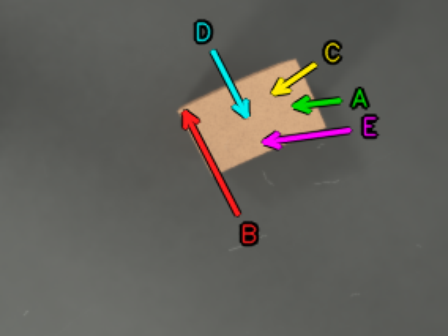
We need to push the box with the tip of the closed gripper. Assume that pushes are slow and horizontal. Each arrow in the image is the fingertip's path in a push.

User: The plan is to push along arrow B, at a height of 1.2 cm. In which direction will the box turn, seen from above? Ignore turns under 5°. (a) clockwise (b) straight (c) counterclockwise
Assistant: a
